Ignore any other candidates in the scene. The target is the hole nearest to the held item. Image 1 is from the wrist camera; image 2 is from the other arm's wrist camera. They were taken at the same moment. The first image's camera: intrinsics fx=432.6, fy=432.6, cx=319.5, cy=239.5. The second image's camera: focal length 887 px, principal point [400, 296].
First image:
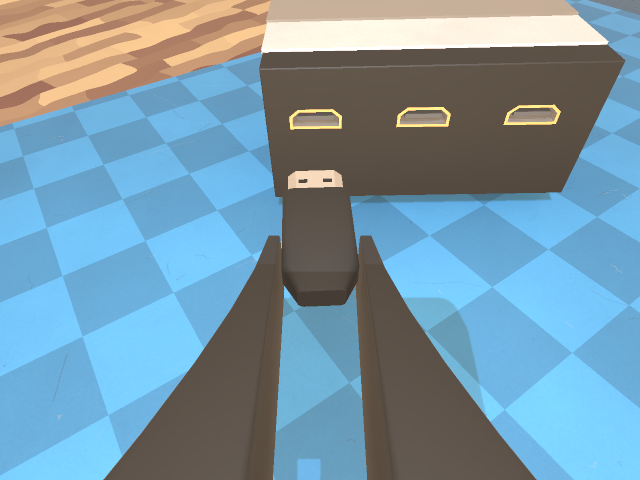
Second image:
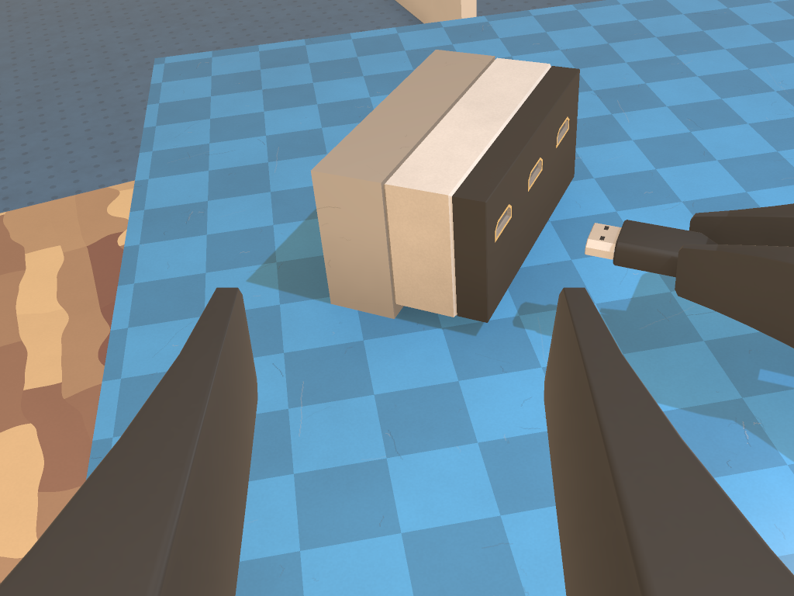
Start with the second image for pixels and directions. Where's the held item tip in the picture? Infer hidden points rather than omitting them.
[590, 236]
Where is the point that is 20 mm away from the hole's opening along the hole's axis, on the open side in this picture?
[562, 231]
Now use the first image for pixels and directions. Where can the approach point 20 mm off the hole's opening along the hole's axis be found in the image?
[314, 157]
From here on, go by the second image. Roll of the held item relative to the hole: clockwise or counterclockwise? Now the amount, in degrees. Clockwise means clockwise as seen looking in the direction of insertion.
1.3° clockwise
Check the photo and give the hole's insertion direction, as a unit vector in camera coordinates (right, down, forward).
[-0.90, -0.21, 0.37]
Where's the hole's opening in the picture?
[503, 220]
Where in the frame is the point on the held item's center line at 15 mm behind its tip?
[638, 245]
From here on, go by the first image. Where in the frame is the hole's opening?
[315, 119]
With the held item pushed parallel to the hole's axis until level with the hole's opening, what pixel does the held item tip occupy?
[315, 119]
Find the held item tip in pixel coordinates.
[314, 176]
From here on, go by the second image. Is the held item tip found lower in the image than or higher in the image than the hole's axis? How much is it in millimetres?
0 mm
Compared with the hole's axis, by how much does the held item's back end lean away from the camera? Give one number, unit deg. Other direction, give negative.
+3.4
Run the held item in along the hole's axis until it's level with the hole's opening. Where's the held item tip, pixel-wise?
[503, 220]
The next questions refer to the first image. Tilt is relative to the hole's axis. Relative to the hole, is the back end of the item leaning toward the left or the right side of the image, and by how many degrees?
Toward the right side, 2.8 degrees
